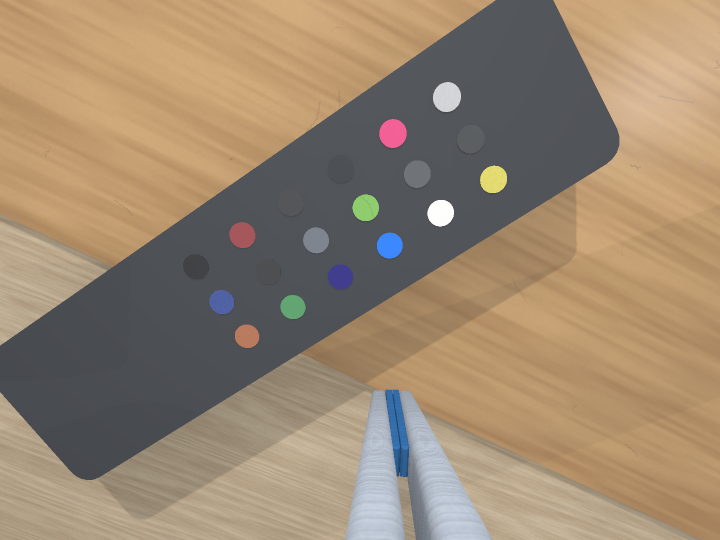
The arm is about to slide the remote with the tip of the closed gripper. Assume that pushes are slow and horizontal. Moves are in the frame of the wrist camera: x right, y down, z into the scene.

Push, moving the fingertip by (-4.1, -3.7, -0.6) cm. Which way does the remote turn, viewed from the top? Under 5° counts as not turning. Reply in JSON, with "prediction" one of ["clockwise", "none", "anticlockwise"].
{"prediction": "clockwise"}
